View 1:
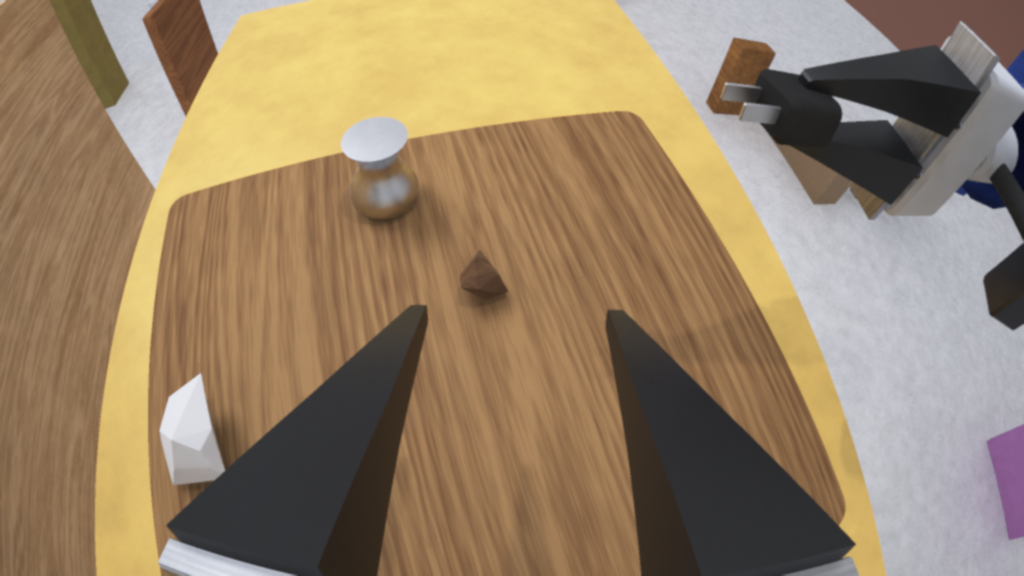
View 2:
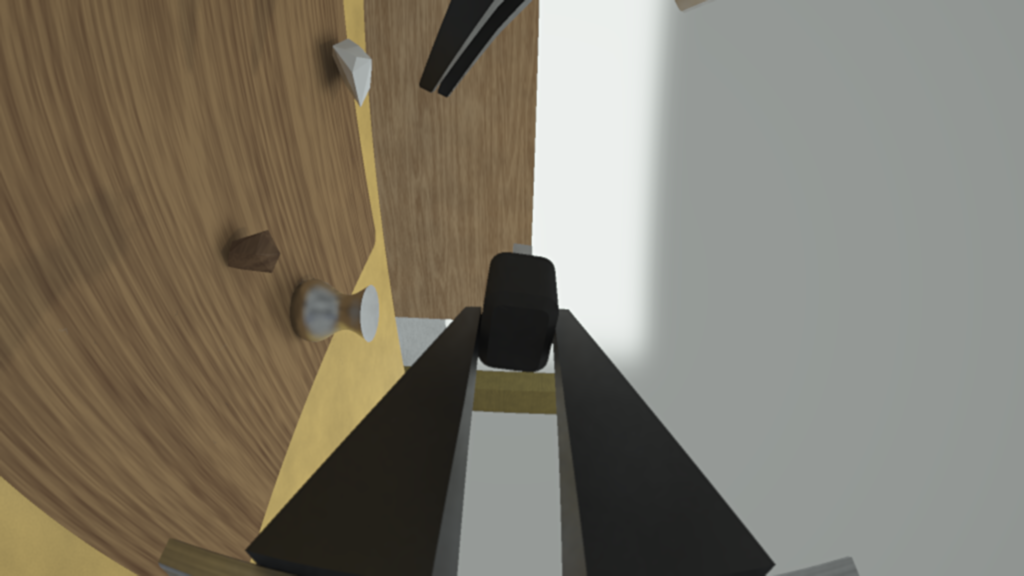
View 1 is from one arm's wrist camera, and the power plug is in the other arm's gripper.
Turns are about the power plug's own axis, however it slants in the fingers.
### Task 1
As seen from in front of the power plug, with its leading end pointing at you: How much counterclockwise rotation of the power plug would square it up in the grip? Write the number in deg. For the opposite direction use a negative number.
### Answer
-6.6
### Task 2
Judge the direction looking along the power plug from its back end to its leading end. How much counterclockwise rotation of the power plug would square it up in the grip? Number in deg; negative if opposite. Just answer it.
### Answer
6.6
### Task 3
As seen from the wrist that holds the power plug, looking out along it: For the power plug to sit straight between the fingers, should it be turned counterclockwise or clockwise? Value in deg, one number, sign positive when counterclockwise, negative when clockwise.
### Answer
6.6
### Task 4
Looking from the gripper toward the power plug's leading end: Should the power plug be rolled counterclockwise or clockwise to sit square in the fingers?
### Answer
Counterclockwise
